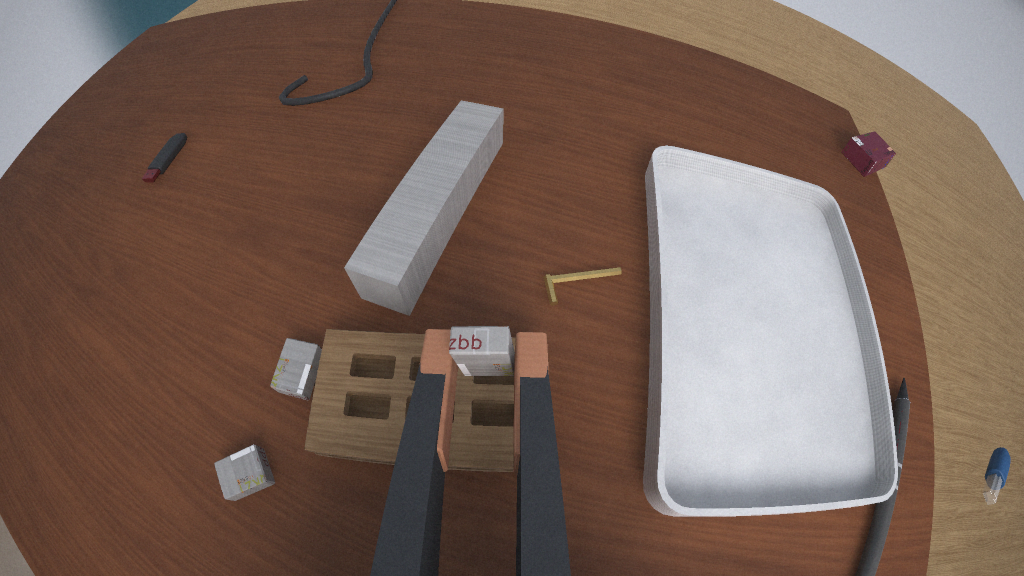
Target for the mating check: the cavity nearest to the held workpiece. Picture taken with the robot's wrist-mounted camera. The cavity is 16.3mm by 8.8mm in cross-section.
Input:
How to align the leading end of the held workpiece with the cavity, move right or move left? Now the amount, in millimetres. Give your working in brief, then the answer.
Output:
Leading end at x=489, y=364, cavity at x=497, y=372
Gap along the axis ≈ 15.9 mm
Pushed straight in, it lands at x=490, y=380
Its miss has a component of 6.9 px left
Scale that way ≈ 2.97 px/mm
Offset = 6.9 / 2.97 = 2.3 mm
Answer: 2.3 mm right
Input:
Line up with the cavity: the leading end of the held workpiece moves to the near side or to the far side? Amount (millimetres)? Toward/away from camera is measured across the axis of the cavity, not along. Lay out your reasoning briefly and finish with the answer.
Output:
Leading end at x=489, y=364, cavity at x=497, y=372
Gap along the axis ≈ 15.9 mm
Pushed straight in, it lands at x=490, y=380
Its miss has a component of 8.0 px to the near side
Scale that way ≈ 2.8 px/mm
Offset = 8.0 / 2.8 = 2.9 mm
Answer: 2.9 mm to the far side
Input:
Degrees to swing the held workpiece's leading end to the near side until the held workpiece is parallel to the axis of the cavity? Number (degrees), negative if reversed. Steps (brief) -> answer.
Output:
Leading end at x=489, y=364
20 mm back along its center line: x=479, y=341
If it were straight, that would be at x=487, y=337
The difference has a component of 2.8 px to the near side
At about 3.57 px/mm, that's 2.8 / 3.57 = 0.8 mm
Its top leans asin(0.8 / 20) = 2° that way, so its leading end points to the far side
Answer: +2
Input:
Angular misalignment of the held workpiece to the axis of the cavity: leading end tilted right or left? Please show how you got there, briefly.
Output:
Leading end at x=489, y=364
20 mm back along its center line: x=479, y=341
If it were straight, that would be at x=487, y=337
The difference has a component of 8.6 px left
At about 3.9 px/mm, that's 8.6 / 3.9 = 2.2 mm
Its top leans asin(2.2 / 20) = 6° that way, so its leading end points right
Answer: right
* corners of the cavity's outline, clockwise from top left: x=473, y=359, x=521, y=360, x=521, y=385, x=472, y=383
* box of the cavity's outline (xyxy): [472, 359, 521, 385]
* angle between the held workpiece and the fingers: 72°
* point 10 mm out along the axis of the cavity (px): x=497, y=362
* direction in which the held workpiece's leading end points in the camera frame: [0.08, 0.47, 0.88]
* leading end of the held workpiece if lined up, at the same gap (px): x=497, y=355
